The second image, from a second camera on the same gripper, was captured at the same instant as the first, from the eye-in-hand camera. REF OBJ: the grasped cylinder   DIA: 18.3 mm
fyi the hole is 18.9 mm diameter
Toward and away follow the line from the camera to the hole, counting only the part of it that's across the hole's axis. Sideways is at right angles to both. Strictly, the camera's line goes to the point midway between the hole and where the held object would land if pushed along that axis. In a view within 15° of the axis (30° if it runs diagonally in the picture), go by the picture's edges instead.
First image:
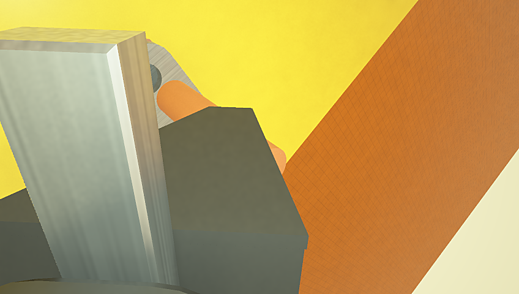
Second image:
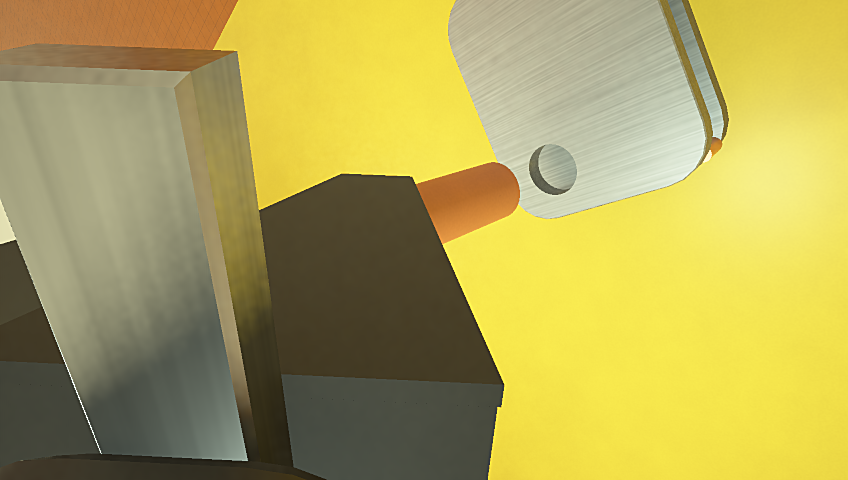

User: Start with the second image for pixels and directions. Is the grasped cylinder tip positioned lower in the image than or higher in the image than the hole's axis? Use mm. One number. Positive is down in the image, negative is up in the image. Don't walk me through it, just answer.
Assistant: -3

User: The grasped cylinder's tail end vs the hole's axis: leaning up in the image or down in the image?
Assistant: up

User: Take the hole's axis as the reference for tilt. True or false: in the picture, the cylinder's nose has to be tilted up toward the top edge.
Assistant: True

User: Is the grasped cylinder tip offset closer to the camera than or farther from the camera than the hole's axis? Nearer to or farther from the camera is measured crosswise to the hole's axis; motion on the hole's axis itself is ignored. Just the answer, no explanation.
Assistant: farther

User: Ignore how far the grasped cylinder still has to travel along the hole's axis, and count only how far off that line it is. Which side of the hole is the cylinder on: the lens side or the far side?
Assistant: the far side
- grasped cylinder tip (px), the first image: [173, 97]
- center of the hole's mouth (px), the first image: [145, 79]
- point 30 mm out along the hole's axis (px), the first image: [164, 94]
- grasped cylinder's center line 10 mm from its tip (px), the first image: [182, 104]
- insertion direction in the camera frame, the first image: [-0.58, -0.41, 0.71]
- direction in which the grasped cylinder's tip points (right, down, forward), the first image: [-0.62, -0.45, 0.64]
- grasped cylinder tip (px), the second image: [495, 190]
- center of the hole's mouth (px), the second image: [552, 169]
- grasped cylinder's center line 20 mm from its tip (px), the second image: [456, 204]
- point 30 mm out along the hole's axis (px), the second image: [509, 194]
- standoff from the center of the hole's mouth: 33 mm
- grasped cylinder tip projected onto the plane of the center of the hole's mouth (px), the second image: [544, 164]
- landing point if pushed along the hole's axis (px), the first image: [151, 80]

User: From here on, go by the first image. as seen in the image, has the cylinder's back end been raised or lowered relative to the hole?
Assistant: it's been lowered.

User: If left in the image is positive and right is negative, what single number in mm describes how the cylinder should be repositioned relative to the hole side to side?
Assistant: +3 mm

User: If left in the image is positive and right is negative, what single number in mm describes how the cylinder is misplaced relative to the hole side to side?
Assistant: -3 mm
